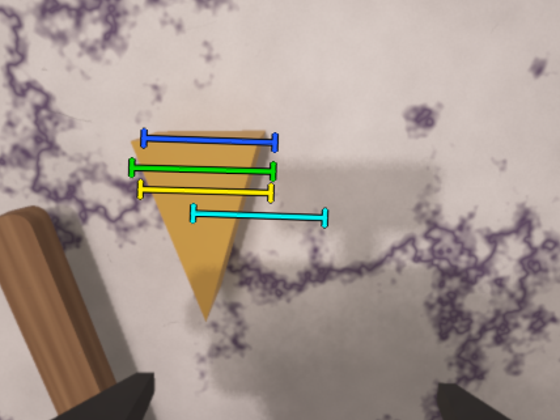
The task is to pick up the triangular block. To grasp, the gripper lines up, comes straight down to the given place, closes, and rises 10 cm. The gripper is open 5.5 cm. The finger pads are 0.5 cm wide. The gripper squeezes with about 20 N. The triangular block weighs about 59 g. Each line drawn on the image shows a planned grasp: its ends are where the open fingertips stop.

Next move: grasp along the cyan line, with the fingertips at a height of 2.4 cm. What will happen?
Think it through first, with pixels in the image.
Open fingertips: (193, 213) and (324, 217)
Way in: a finger hits the triangular block at (181, 225).
Answer: A finger hits the triangular block on the way in.
